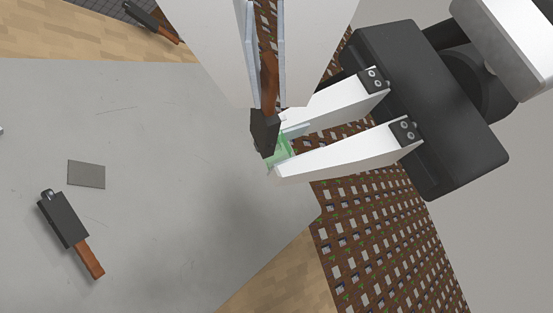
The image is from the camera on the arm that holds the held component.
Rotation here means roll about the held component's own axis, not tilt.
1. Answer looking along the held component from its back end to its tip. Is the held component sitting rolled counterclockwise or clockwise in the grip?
counterclockwise

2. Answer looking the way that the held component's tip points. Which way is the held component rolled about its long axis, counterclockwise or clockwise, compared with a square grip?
counterclockwise

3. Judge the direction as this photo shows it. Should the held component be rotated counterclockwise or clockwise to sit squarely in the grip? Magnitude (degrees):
clockwise, 24°
